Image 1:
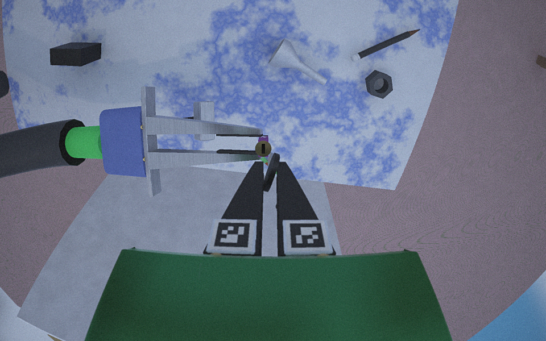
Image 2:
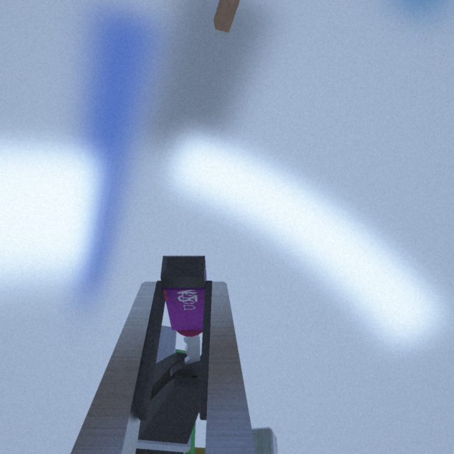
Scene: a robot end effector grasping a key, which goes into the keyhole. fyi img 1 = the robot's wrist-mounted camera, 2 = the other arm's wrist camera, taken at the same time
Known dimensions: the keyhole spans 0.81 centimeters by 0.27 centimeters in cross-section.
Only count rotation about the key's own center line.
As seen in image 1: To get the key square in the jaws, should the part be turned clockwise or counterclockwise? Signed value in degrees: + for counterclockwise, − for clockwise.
19
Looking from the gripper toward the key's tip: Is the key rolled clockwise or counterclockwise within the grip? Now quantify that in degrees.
19° clockwise
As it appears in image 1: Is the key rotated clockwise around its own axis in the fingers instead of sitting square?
yes
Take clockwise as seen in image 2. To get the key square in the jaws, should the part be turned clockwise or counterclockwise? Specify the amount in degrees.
19° clockwise
